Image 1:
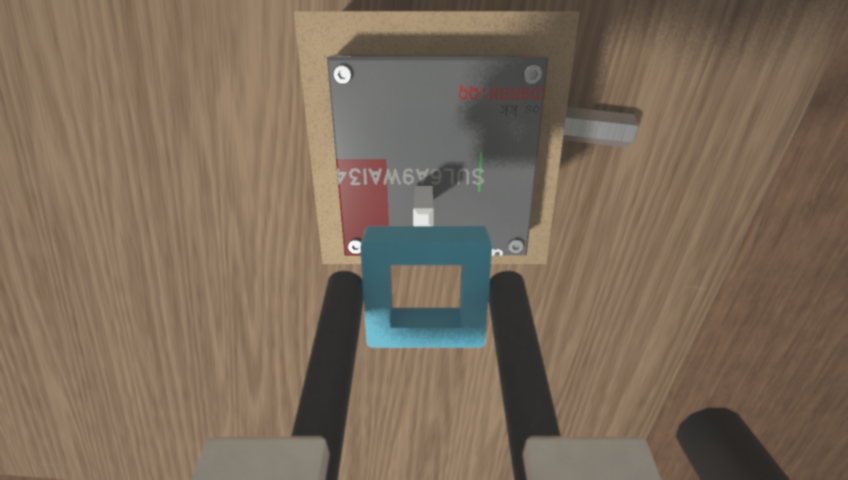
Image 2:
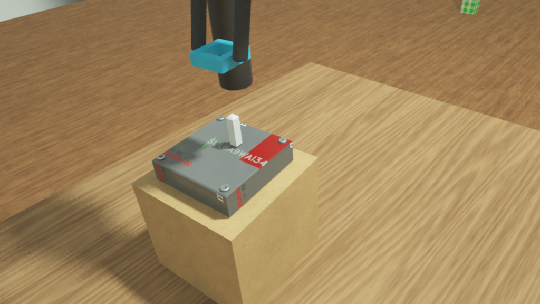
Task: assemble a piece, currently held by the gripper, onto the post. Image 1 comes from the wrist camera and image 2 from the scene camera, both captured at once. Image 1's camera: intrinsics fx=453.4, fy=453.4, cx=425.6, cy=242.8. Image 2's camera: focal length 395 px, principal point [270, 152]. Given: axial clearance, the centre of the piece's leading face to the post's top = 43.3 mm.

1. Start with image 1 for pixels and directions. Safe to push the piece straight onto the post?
Yes. It's lined up and straight, so slide it straight on.
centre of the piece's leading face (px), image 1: [426, 278]
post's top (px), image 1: [423, 219]
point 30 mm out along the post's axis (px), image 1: [423, 261]
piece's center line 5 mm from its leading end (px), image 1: [426, 289]
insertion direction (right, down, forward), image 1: [0.00, -0.44, 0.90]
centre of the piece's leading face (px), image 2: [221, 61]
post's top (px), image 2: [232, 115]
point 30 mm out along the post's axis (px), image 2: [226, 78]
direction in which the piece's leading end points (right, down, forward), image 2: [0.07, 0.81, 0.58]
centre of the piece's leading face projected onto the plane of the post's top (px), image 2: [229, 116]
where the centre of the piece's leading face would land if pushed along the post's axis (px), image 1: [425, 213]
